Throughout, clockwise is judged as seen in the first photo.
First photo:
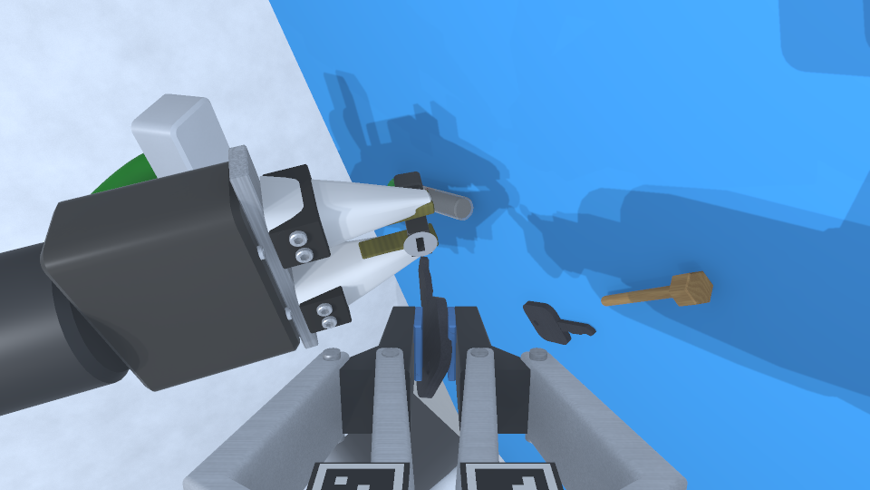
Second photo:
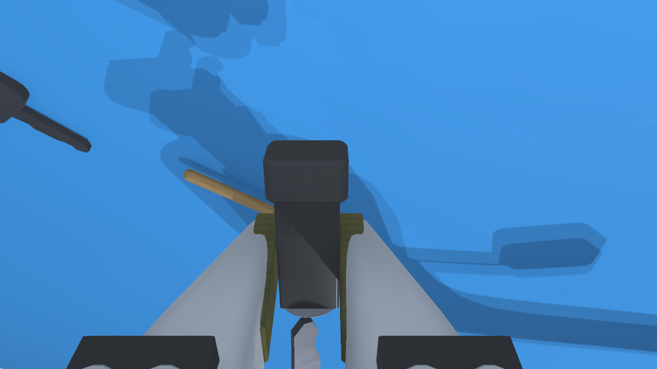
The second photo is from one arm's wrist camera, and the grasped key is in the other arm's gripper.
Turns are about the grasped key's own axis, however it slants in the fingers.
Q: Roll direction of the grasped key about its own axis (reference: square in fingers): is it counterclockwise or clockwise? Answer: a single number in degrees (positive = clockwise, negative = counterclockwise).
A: 17
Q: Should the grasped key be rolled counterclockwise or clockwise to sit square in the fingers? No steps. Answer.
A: counterclockwise
